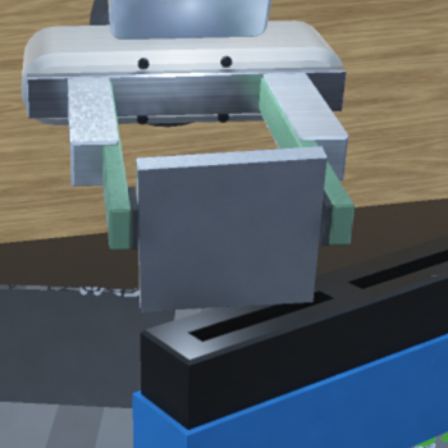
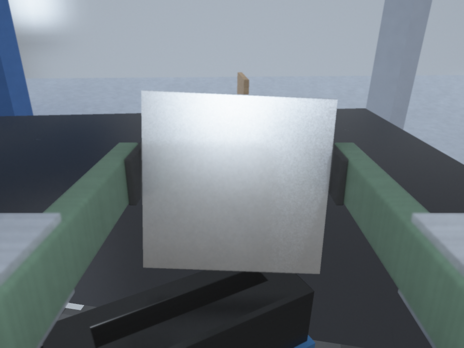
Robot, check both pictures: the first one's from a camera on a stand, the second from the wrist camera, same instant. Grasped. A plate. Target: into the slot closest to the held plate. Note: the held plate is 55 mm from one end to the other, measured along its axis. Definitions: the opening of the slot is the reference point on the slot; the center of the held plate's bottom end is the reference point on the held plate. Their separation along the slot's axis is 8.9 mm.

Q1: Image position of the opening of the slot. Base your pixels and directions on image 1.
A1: (263, 314)
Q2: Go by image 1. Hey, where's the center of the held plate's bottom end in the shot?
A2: (225, 301)
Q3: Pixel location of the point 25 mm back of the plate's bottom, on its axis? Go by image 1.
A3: (227, 239)
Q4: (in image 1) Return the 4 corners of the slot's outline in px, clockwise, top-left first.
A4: (187, 332), (319, 290), (335, 298), (202, 341)
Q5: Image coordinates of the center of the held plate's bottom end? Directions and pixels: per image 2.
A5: (231, 266)
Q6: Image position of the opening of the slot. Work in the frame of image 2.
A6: (186, 301)
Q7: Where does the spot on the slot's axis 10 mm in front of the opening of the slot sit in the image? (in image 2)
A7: (185, 277)
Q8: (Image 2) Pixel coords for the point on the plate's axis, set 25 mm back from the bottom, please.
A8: (235, 192)
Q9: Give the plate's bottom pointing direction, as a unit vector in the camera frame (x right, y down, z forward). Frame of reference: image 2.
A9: [-0.04, 0.98, 0.22]
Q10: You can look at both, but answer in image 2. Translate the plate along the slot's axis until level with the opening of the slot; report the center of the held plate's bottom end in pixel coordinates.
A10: (231, 287)
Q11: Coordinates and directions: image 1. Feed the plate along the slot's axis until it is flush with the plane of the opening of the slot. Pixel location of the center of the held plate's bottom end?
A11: (224, 325)
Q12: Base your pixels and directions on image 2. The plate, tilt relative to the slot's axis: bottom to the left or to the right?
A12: left
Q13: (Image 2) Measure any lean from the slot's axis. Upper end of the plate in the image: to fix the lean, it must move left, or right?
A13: left
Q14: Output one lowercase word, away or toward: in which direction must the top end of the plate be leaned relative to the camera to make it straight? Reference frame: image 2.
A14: toward
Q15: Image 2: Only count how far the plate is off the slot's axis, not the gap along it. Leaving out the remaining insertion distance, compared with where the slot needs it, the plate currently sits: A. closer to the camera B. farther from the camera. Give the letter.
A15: B
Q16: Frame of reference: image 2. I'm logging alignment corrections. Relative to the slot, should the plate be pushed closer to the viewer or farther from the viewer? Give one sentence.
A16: It should be pushed closer to the viewer.
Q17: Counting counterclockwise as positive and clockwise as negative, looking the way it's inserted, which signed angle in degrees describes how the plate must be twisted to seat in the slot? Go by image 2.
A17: 29°
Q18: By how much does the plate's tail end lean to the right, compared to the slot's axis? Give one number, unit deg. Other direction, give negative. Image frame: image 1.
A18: 1
